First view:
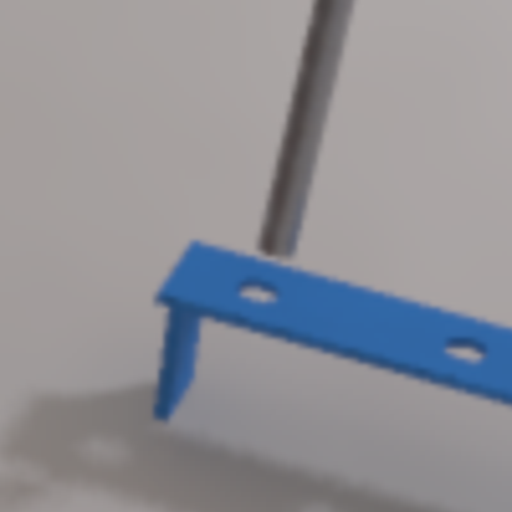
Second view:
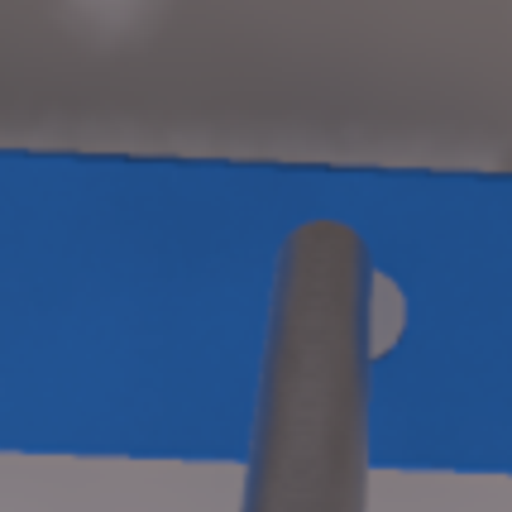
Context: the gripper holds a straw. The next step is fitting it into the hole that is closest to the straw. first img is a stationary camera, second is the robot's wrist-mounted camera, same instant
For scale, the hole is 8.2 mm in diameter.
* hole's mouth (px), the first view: [258, 290]
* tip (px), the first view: [275, 250]
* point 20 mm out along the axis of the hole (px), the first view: [271, 201]
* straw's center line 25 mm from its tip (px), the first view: [304, 130]
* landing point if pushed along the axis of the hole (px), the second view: [320, 247]
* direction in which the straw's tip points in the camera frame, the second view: [0.03, -0.35, 0.94]
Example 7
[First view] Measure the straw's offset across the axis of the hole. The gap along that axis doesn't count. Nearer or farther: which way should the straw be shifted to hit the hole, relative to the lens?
Farther
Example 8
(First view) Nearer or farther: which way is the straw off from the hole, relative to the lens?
Nearer
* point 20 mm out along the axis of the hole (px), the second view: [367, 355]
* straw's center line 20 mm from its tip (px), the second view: [316, 353]
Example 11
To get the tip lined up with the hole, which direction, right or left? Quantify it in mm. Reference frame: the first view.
2 mm left
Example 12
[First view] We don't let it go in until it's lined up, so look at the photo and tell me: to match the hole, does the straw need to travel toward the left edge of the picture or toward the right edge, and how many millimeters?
Toward the left edge, 2 mm
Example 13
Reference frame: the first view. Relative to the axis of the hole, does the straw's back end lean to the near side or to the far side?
far side
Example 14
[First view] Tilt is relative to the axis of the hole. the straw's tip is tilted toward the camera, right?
yes
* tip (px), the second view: [323, 267]
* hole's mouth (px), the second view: [356, 316]
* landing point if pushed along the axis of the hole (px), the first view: [267, 307]
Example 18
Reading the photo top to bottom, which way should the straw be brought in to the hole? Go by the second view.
Toward the bottom
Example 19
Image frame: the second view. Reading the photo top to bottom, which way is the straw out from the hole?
Toward the top
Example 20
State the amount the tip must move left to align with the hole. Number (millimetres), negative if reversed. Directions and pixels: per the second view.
-3
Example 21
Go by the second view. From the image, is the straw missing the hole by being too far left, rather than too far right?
Yes
